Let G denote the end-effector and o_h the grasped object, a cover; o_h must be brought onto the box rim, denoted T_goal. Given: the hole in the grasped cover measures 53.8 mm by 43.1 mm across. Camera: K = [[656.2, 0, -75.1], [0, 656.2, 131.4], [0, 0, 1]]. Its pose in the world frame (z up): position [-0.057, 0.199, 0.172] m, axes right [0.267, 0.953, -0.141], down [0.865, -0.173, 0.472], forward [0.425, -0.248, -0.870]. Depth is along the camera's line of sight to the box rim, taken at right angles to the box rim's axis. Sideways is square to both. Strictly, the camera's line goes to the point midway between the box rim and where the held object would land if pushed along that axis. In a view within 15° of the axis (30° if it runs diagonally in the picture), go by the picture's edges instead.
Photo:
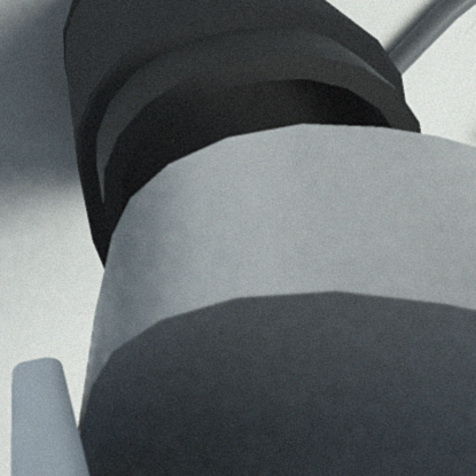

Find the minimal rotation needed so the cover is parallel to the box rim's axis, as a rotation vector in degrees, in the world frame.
[-12, -6, 0]
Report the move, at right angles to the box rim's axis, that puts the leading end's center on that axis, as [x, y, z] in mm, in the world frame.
[-0.4, 0.1, 0.0]
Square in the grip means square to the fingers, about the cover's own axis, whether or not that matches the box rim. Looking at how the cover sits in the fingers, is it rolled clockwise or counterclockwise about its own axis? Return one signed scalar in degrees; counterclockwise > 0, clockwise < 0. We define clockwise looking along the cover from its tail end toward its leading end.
-15
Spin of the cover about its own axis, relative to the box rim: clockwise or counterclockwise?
Clockwise
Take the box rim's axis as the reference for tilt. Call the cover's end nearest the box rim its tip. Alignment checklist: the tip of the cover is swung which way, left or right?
right
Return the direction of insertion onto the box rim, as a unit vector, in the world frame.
[0.00, 0.00, -1.00]
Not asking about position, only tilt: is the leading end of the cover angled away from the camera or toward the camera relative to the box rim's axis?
Toward
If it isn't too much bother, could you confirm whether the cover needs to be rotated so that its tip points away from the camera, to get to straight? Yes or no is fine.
Yes
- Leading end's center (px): [303, 320]
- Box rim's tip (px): [258, 226]
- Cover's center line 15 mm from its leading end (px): [321, 436]
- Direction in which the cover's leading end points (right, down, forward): [0.31, -0.59, 0.75]
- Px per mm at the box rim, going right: 7.5
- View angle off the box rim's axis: 39°
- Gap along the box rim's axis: 18.5 mm
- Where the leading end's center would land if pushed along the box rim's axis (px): [257, 228]
